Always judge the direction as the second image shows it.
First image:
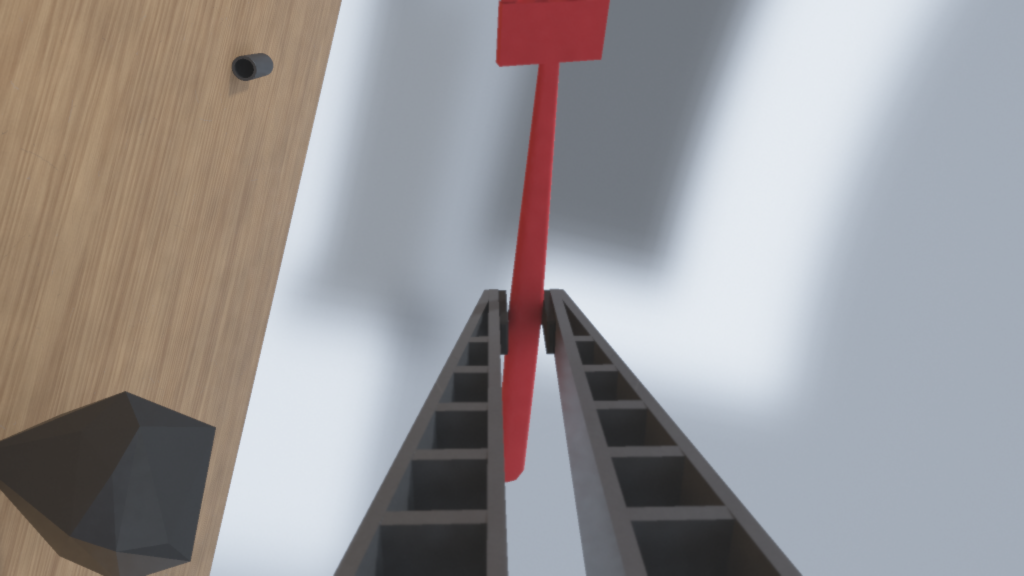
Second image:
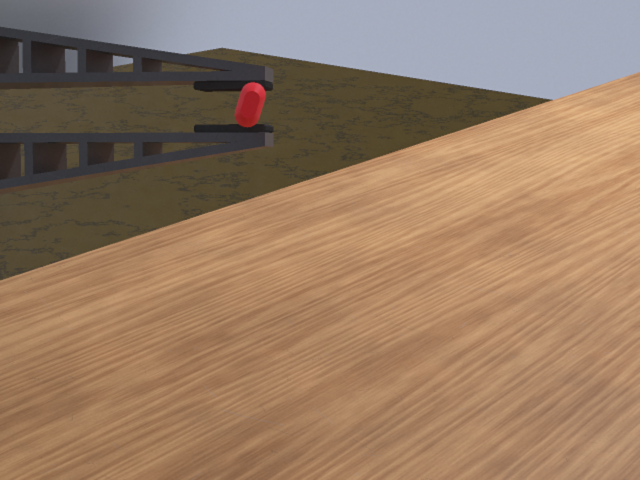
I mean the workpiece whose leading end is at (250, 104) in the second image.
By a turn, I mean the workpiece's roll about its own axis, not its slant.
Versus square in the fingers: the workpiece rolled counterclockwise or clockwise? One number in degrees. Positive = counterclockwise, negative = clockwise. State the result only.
-17

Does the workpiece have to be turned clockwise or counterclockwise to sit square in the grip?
Counterclockwise
